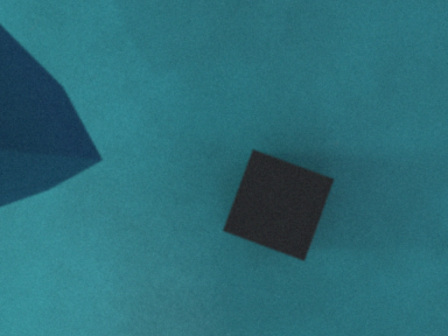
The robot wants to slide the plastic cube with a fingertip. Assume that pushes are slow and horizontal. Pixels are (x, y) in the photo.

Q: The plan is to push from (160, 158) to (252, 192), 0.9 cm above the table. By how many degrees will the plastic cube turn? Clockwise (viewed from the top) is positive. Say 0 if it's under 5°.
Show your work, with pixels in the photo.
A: In the photo, it goes mostly right.
The center of mass is at (278, 202).
The push's line passes through the center of mass.
Pushing right, through the center of mass, slides it with almost no turn.
Answer: 0
